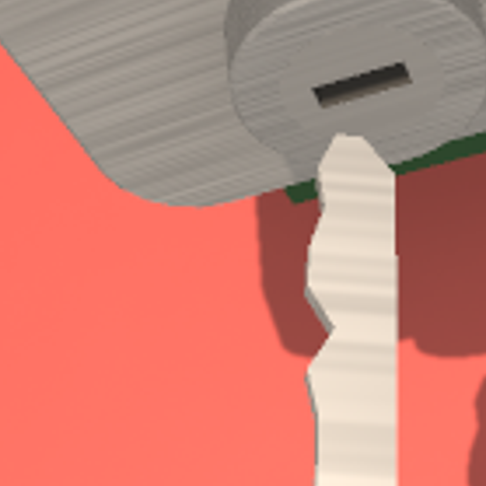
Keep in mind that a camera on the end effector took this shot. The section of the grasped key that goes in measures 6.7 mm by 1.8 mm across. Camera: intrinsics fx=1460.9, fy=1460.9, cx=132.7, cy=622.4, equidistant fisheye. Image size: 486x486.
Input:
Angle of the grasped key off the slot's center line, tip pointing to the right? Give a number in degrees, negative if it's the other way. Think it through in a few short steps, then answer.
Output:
Tip at [347, 142]
20 mm back along its center line: [347, 387]
If it were straight, that would be at [373, 361]
The difference has a component of 30.1 px to the left
At about 14.62 px/mm, that's 30.1 / 14.62 = 2.1 mm
Its tail end leans asin(2.1 / 20) = 6° that way, so its tip points to the right
=> +6
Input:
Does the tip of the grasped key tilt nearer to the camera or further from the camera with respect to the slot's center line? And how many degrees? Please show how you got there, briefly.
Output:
If it were straight, the grasped key would be seen about 48° from end-on
It's seen about 58° from end-on
Its tail end leans 58 - 48 = 10° further from the camera, so its tip points nearer to the camera
=> nearer, 10 degrees
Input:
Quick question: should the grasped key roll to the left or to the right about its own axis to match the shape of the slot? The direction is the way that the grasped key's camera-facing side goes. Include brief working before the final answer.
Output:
Across its tip, its midline runs from [333, 140] to [360, 143]
Matched to the slot, that would run from [334, 144] to [359, 139]
So it's rolled about 26° to the right
=> left
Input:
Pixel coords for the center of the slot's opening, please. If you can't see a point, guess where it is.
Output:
[362, 85]
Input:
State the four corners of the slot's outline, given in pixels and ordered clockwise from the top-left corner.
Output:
[310, 88], [403, 61], [413, 82], [322, 109]
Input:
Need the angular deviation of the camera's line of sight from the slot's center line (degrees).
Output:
46 degrees
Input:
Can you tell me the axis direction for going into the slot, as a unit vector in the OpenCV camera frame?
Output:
[-0.01, -0.91, 0.41]
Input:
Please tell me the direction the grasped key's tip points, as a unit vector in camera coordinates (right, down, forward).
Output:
[0.05, -0.97, 0.22]
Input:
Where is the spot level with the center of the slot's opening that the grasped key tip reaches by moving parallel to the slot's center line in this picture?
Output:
[339, 87]
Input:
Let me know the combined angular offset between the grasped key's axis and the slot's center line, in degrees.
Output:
12 degrees
